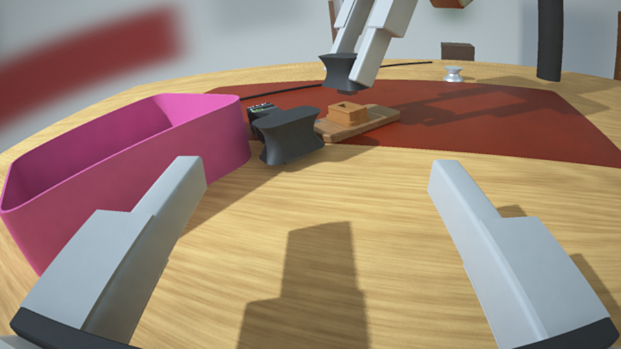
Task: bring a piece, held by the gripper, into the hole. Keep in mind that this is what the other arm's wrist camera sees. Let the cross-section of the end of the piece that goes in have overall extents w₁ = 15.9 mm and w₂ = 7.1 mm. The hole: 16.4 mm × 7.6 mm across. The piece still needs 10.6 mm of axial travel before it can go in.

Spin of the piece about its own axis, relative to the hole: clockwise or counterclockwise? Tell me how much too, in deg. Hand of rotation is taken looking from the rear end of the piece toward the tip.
Counterclockwise, 3°
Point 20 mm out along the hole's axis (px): (344, 81)
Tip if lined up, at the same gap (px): (345, 93)

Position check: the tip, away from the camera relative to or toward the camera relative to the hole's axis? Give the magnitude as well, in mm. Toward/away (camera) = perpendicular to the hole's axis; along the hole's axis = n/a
Can't tell exactly from this view: probably between 10.0 mm toward and 3.0 mm away. I'd look again from closer, or from another side.
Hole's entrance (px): (347, 106)
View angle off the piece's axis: 76°
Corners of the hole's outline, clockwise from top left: (336, 105), (344, 103), (357, 106), (349, 109)
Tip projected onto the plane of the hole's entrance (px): (348, 106)
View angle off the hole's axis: 74°
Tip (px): (347, 93)

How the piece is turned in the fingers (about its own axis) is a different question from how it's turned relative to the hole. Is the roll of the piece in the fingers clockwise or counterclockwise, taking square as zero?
Counterclockwise
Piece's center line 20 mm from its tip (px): (345, 68)
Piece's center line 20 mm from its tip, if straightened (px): (345, 68)
